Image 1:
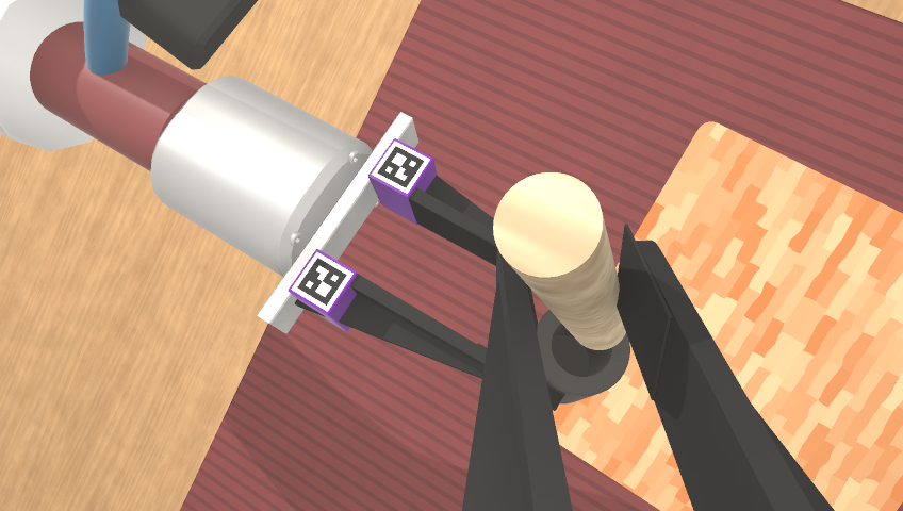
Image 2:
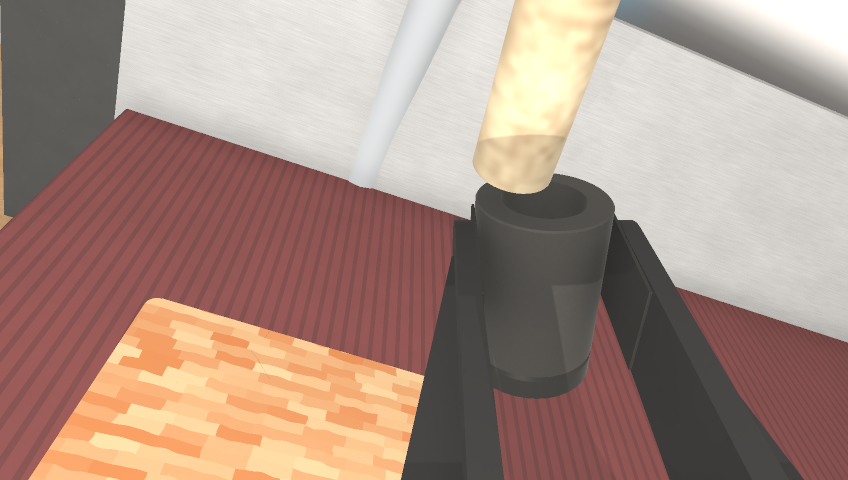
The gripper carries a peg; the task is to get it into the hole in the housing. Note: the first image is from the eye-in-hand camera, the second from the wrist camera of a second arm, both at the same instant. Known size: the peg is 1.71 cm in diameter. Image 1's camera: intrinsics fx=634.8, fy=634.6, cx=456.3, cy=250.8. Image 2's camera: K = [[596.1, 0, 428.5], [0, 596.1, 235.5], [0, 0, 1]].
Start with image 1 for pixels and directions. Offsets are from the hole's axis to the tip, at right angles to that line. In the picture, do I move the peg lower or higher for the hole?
Move it lower in the picture.
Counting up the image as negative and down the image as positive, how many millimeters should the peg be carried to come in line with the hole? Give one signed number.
+6.3 mm
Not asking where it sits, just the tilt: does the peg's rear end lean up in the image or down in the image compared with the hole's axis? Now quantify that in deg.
down, 1 degree
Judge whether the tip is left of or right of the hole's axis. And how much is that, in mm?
right, 4.1 mm
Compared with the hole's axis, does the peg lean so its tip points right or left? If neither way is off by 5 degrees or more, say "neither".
right
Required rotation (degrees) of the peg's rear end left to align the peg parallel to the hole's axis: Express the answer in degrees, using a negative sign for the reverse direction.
-16
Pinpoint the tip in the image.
[598, 321]
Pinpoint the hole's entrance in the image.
[581, 346]
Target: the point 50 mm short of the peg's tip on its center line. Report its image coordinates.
[580, 287]
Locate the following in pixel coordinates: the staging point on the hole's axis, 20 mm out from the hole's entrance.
[595, 335]
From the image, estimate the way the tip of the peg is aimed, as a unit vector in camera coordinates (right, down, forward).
[0.29, 0.26, 0.92]
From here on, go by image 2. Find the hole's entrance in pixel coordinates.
[544, 198]
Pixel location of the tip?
[511, 167]
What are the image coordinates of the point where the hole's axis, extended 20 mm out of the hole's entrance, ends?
[553, 109]
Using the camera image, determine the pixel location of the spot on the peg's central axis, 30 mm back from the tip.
[555, 33]
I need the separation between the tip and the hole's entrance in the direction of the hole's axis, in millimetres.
7.2 mm
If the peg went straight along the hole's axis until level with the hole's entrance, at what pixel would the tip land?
[509, 198]
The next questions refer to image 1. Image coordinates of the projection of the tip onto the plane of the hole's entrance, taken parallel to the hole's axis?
[593, 325]
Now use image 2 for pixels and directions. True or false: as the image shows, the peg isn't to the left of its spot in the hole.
False
